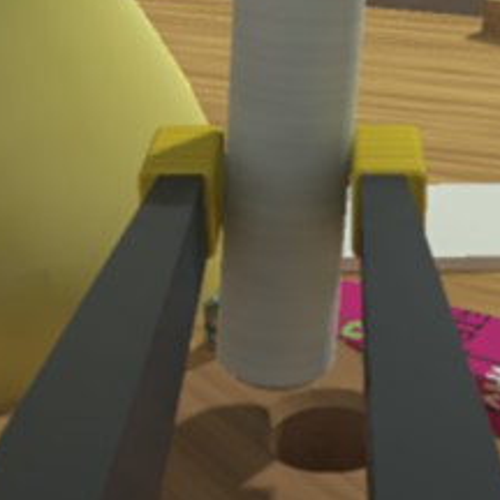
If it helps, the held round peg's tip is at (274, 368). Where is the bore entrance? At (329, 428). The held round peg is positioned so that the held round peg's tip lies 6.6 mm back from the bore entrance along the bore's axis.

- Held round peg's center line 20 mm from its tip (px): (283, 226)
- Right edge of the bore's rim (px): (390, 427)
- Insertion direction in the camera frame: [0.00, 0.92, 0.39]
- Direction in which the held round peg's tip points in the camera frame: [-0.08, 0.93, 0.35]
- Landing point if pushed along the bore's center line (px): (275, 411)
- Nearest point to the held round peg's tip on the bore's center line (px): (329, 384)
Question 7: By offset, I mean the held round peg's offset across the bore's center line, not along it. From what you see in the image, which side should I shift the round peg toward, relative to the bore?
The right
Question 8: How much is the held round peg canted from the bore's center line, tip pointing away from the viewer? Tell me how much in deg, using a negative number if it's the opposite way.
-2
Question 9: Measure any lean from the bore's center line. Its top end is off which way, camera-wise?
Away from the camera.
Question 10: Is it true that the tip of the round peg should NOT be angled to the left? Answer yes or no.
yes
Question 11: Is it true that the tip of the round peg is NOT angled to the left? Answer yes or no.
no
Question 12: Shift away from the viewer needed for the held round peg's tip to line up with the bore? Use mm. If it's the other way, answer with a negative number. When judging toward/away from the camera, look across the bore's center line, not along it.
-4
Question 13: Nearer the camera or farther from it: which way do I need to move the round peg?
Nearer the camera.
